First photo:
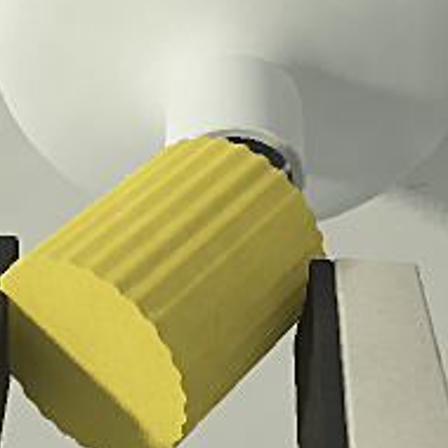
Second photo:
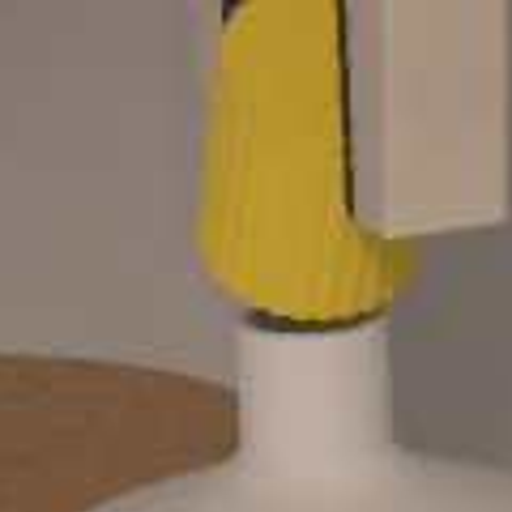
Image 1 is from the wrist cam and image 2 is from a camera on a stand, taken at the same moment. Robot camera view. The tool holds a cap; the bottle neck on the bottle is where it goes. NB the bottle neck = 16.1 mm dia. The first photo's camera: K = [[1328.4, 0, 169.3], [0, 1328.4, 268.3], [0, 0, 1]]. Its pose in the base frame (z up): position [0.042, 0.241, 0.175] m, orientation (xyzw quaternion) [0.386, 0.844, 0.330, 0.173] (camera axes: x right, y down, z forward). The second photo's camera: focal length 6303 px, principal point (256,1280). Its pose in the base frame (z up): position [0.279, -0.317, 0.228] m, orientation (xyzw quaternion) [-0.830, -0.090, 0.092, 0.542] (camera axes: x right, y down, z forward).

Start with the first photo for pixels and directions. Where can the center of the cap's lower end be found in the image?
(231,233)
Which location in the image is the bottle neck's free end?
(234,183)
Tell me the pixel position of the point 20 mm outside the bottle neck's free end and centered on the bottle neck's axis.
(234,310)
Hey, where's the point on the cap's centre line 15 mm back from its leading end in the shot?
(151,304)
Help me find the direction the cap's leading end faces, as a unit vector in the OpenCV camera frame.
[0.57, -0.50, 0.65]
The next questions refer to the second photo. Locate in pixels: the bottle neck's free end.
(310,316)
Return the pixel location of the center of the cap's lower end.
(307,237)
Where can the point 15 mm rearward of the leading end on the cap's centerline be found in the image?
(323,134)
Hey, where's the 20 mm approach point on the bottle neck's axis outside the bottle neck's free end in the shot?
(300,126)
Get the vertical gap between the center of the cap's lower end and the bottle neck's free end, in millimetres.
8.4
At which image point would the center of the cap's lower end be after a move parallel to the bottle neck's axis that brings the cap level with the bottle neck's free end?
(311,316)
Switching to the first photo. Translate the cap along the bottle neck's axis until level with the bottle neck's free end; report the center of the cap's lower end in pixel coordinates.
(232,183)
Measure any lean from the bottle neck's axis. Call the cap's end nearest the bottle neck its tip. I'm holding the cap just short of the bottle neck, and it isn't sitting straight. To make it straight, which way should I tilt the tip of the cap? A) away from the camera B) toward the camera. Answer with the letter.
B
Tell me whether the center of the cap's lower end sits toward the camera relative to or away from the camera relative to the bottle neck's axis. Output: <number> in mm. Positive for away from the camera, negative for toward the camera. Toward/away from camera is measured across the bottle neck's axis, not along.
0.0
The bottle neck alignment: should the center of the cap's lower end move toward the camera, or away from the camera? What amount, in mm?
0.0 mm
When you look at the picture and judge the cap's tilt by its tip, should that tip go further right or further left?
The tip should go further left.
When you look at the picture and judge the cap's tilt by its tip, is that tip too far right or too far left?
The tip is too far right.
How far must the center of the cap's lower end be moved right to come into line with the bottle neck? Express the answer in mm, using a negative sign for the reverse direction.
0.3
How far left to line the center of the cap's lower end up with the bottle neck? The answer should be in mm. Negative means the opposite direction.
-0.3
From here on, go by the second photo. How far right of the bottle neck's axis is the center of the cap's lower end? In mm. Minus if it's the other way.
0.1
